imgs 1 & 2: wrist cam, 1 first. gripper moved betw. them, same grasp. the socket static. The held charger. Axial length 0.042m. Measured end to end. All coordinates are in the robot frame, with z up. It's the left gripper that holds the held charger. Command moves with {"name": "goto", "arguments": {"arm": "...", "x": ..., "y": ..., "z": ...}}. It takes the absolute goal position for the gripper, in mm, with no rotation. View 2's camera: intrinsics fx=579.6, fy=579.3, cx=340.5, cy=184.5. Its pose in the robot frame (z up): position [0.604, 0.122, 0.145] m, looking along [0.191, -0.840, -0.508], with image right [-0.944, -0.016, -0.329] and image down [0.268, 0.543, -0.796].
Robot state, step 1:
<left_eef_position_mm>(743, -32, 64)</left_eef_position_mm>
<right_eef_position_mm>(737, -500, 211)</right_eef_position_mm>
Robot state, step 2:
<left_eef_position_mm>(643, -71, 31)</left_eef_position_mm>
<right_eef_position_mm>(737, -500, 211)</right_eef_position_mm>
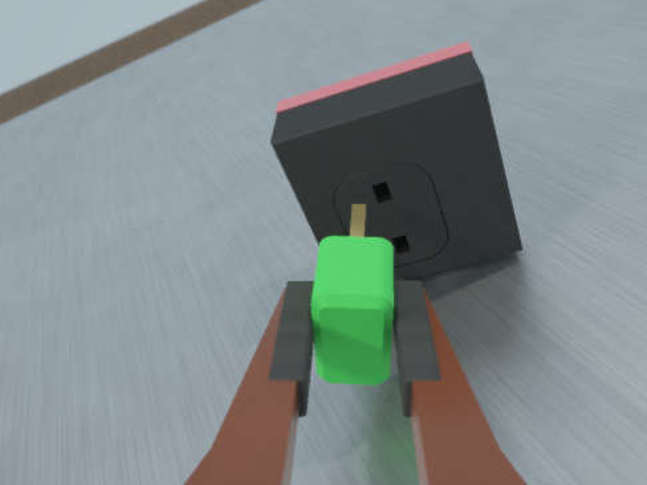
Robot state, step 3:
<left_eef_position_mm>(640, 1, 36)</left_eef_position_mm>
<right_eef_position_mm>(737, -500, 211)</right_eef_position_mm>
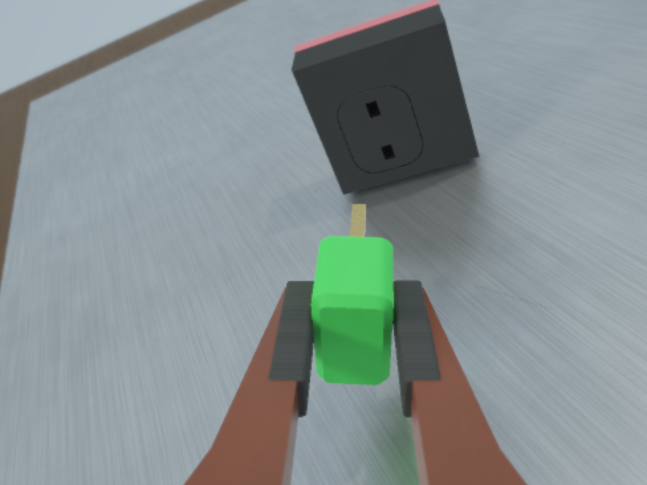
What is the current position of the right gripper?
(737, -500, 211)
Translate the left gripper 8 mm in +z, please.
{"name": "goto", "arguments": {"arm": "left", "x": 640, "y": 1, "z": 44}}
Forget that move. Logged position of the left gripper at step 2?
(643, -71, 31)
